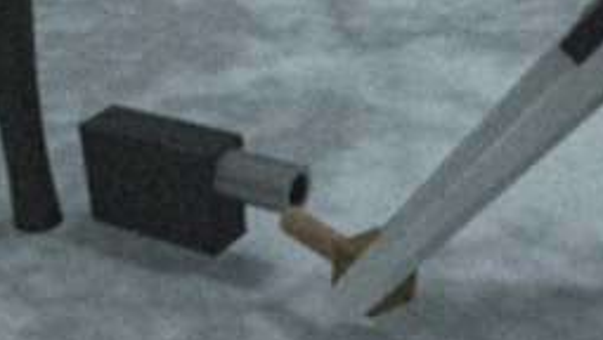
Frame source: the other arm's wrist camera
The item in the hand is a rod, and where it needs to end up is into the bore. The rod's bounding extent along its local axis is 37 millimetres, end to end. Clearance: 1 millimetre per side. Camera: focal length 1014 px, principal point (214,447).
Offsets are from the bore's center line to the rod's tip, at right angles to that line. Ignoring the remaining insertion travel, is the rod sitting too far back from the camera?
No.
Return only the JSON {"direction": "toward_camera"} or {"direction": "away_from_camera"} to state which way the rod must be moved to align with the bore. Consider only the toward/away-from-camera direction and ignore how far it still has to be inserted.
{"direction": "away_from_camera"}
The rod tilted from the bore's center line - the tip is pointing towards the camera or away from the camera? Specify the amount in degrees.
Away, 17°
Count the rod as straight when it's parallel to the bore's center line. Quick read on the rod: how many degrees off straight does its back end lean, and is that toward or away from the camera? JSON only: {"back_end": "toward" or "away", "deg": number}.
{"back_end": "toward", "deg": 17}
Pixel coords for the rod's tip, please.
(290,219)
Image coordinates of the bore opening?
(298,191)
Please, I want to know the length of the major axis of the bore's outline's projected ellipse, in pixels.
37 px
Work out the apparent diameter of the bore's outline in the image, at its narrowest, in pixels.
17 px
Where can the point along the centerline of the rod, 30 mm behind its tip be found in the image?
(374,272)
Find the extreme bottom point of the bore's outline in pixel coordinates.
(293,209)
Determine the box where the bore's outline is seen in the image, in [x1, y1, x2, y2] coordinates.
[288, 173, 307, 209]
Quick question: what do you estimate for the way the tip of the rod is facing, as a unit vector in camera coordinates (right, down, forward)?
[-0.57, -0.53, 0.63]
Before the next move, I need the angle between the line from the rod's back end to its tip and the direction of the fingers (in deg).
61°
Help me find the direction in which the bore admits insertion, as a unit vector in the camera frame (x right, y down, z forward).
[-0.82, -0.34, 0.47]
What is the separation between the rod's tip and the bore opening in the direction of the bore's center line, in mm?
4 mm
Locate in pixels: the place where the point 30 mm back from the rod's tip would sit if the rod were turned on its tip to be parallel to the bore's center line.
(403,250)
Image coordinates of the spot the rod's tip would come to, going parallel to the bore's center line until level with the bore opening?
(275,215)
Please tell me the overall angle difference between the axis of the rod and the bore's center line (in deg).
20°
